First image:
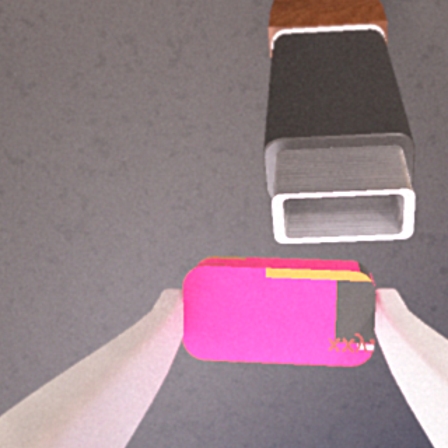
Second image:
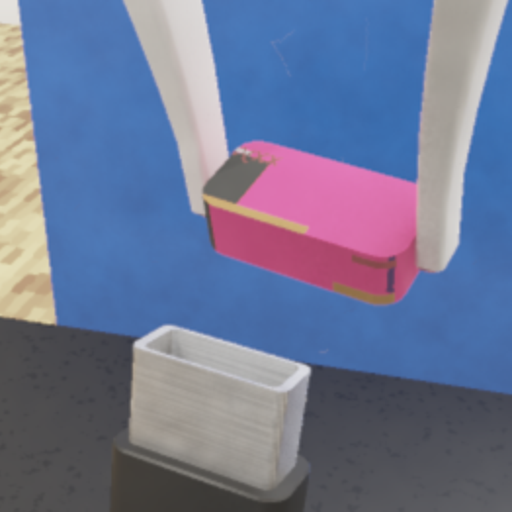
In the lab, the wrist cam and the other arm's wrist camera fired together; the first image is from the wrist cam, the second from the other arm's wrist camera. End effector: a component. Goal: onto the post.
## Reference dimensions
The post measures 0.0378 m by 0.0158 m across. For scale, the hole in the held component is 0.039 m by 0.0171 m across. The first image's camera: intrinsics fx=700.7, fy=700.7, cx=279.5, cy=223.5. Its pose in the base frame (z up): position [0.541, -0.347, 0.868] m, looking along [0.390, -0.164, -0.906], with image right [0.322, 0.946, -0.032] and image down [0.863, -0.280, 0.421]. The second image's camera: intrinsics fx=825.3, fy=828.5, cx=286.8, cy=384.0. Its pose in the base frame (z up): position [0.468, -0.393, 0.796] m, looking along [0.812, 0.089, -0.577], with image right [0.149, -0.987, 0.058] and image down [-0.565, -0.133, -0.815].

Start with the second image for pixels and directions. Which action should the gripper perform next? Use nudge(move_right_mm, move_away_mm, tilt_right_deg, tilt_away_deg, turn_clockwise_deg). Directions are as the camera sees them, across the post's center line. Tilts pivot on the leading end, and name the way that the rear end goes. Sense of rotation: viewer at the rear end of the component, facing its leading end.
nudge(-17.3, 1.5, 9, 26, -4)

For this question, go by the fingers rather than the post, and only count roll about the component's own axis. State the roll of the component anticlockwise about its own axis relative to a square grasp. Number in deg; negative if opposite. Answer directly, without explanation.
-1

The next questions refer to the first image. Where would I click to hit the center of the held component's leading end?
x=281, y=302

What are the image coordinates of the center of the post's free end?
x=343, y=216

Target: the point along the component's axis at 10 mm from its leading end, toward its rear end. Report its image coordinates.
x=279, y=312

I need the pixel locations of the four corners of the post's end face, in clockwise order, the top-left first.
x=272, y=195, x=414, y=189, x=411, y=237, x=276, y=242

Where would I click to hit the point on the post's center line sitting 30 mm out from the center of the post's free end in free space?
x=349, y=288

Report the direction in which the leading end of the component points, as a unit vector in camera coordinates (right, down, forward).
[0.06, -0.13, 0.99]

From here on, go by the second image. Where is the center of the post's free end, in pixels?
x=222, y=356

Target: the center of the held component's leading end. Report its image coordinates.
x=317, y=245

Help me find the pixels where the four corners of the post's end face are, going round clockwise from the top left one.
x=130, y=345, x=166, y=324, x=313, y=367, x=285, y=393

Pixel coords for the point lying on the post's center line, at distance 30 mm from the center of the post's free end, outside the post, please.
x=236, y=224

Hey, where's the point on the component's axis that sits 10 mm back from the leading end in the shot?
x=316, y=207

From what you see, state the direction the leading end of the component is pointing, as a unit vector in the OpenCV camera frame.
[0.05, 0.62, 0.78]

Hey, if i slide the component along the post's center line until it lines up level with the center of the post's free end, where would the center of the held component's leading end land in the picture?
x=299, y=369

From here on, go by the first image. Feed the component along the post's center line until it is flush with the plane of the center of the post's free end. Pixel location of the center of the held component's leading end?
x=283, y=234

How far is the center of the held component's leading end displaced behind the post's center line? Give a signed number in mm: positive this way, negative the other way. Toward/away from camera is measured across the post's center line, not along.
5.2

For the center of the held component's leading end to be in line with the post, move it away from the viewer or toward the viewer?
Toward
